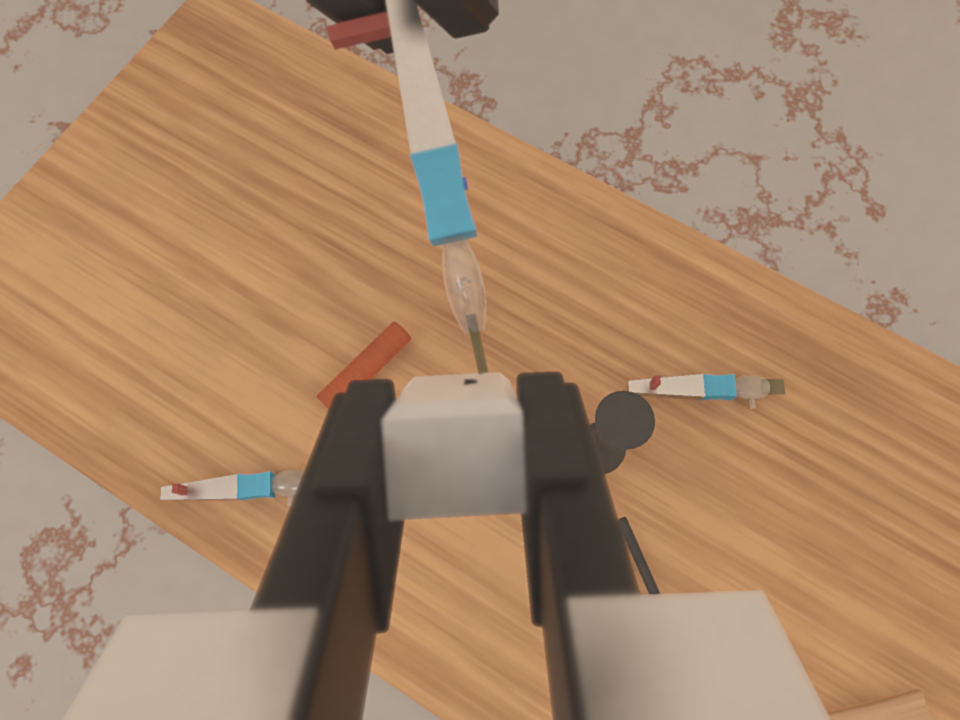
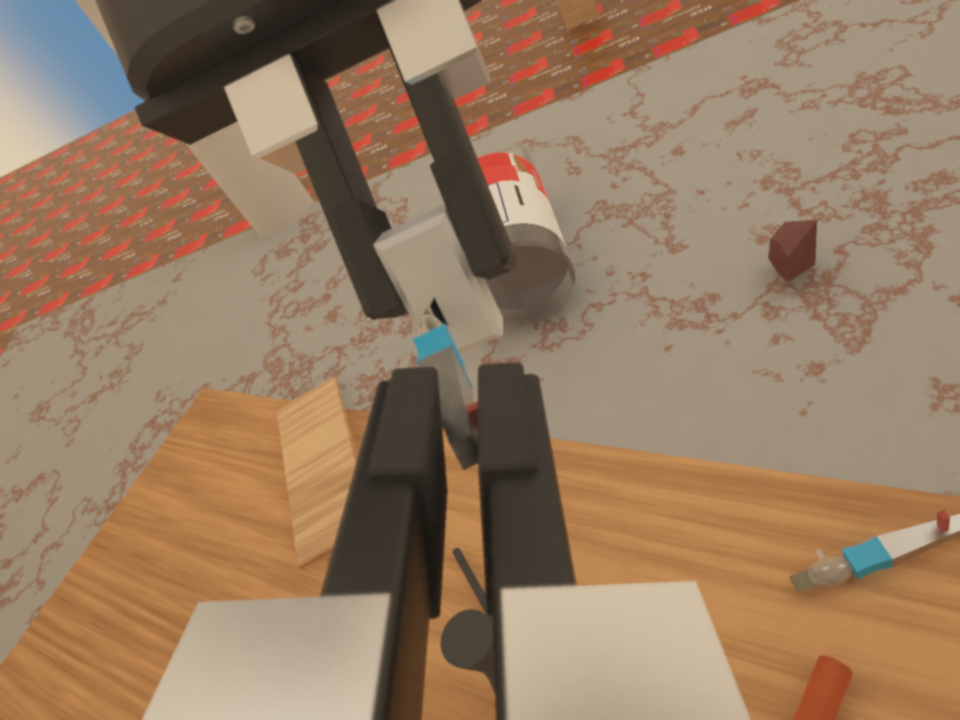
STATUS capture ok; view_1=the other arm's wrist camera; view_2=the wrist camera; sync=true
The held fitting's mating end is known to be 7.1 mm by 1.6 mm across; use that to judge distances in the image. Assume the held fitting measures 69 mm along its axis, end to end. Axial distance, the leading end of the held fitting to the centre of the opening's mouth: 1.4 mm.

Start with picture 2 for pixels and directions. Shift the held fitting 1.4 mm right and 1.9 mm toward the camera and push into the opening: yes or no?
No. Swing the held fitting's back end 9 deg left and 4 deg away from the camera, pivoting on its tip. Then make that move, and slide it straight in.
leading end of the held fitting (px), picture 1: (483, 372)
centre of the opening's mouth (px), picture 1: (470, 381)
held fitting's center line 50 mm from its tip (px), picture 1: (417, 76)
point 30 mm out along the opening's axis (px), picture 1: (461, 199)
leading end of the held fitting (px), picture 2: (429, 320)
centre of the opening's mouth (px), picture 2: (437, 313)
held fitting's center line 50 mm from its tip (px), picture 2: (452, 402)
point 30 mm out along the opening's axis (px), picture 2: (426, 358)
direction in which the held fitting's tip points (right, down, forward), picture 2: [-0.15, -0.35, 0.93]
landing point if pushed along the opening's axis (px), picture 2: (430, 318)
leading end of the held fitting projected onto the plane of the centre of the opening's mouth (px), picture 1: (484, 380)

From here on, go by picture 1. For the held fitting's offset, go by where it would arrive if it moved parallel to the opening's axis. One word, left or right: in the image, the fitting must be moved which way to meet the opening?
left

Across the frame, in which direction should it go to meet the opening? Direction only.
left
